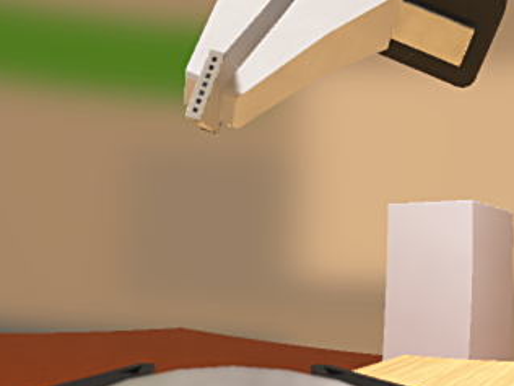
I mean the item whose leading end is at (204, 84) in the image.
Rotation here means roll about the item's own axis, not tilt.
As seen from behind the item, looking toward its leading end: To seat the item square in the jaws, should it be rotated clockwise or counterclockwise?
Counterclockwise

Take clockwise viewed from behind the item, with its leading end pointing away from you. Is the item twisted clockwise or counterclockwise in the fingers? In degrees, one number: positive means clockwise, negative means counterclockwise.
5.4

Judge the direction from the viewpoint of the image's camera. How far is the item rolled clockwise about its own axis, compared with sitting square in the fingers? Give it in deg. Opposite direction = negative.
-5.4
